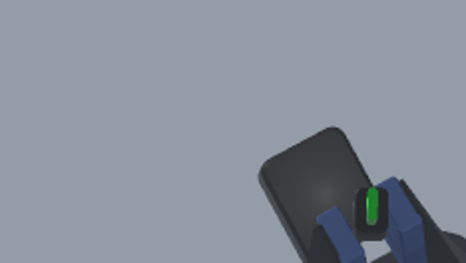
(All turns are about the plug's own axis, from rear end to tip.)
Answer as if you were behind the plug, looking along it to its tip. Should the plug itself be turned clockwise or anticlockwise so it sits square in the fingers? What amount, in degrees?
30 degrees clockwise
